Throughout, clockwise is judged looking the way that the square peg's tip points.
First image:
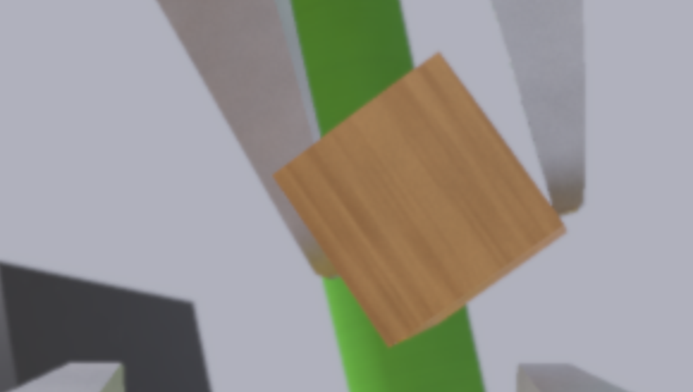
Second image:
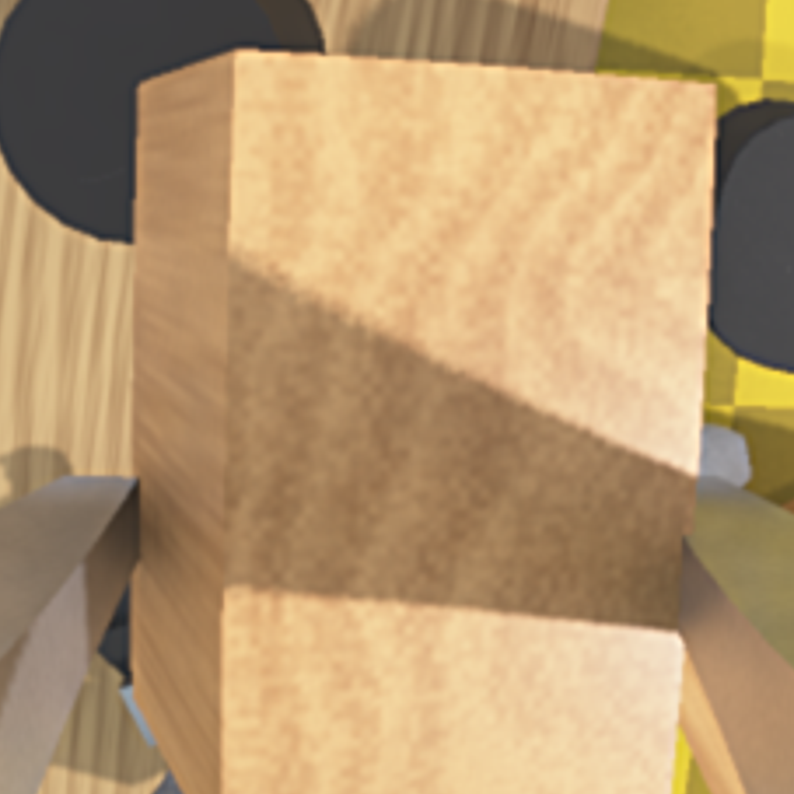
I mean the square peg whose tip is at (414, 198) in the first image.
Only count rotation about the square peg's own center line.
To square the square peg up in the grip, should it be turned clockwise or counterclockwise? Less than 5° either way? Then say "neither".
counterclockwise
